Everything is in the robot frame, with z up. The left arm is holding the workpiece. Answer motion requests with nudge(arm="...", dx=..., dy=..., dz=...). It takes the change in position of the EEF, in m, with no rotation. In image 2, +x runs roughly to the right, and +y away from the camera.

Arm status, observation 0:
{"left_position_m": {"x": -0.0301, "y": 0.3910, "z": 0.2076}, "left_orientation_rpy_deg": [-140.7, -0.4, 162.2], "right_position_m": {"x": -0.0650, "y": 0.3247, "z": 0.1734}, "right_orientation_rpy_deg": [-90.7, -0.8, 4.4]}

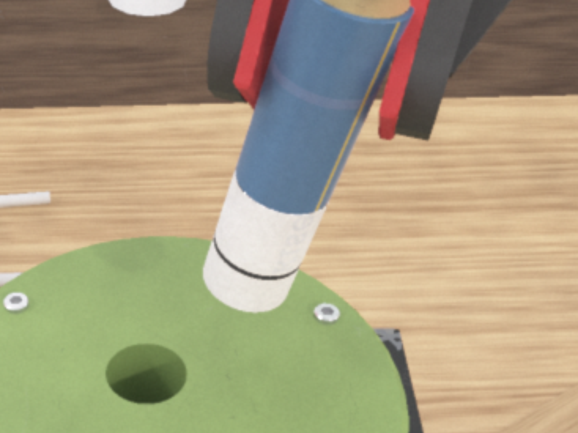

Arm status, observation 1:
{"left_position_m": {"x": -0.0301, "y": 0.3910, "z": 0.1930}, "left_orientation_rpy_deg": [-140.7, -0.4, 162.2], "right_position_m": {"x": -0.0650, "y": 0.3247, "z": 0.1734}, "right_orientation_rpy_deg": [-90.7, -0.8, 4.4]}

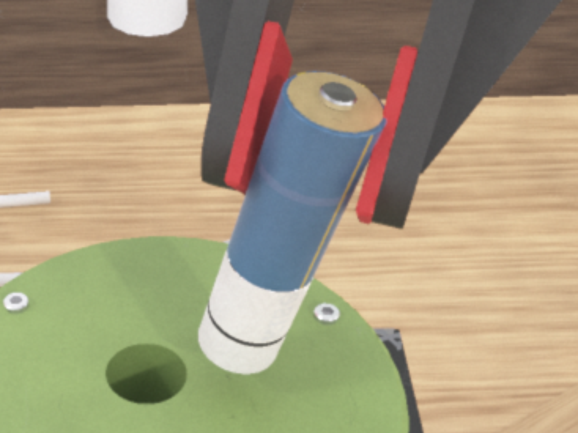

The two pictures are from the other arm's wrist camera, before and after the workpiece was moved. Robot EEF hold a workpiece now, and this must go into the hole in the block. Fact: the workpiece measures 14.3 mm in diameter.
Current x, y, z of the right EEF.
{"x": -0.0650, "y": 0.3247, "z": 0.1734}
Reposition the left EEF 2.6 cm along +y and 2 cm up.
nudge(arm="left", dx=0.0000, dy=0.0260, dz=0.0200)
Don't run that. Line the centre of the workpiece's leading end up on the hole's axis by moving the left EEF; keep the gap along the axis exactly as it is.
nudge(arm="left", dx=-0.0160, dy=-0.0005, dz=0.0000)
